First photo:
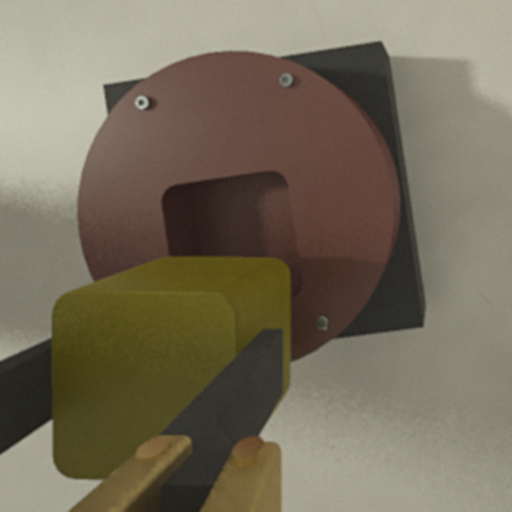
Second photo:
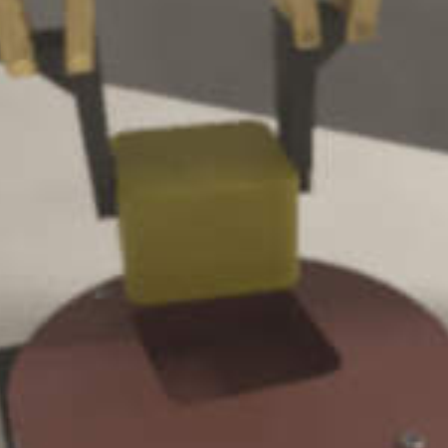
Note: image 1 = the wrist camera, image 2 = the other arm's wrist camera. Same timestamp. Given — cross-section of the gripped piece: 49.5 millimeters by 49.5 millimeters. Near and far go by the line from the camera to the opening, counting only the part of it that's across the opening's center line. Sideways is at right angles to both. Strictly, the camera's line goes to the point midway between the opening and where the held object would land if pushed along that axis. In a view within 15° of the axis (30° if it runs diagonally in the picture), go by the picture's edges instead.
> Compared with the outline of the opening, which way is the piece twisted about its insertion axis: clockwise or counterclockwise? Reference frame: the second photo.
It's twisted clockwise.

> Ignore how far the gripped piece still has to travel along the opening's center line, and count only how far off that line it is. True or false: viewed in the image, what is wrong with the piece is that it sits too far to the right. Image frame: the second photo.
False

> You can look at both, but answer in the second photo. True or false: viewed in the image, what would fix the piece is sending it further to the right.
True

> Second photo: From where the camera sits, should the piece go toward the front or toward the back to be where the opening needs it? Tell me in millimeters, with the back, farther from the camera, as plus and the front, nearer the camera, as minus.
-25.9 mm
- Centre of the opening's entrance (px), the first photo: (231, 242)
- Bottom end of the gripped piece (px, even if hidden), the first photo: (221, 327)
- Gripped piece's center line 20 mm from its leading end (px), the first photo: (180, 359)
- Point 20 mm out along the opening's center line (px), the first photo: (196, 256)
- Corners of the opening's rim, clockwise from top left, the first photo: (158, 186), (285, 167), (304, 298), (177, 315)
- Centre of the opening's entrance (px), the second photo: (233, 338)
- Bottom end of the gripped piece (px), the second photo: (203, 255)
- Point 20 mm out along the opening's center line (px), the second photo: (231, 277)
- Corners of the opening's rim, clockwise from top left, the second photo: (127, 310), (283, 280), (351, 369), (171, 410)
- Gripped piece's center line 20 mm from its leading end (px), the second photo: (201, 196)
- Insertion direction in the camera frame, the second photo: [0.02, 0.90, 0.43]
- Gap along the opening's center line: 12.8 mm
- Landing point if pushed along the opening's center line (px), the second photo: (205, 292)
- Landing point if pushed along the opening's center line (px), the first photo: (241, 311)
